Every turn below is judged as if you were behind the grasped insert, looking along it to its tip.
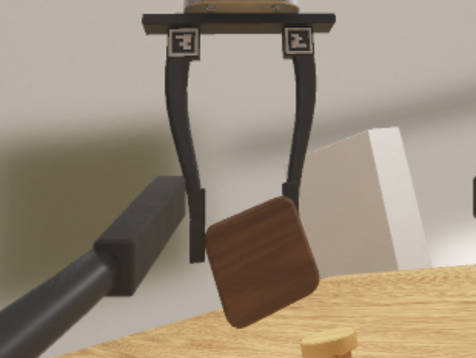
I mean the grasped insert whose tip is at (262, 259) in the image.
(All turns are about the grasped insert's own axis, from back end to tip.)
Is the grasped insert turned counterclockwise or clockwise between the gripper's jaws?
clockwise
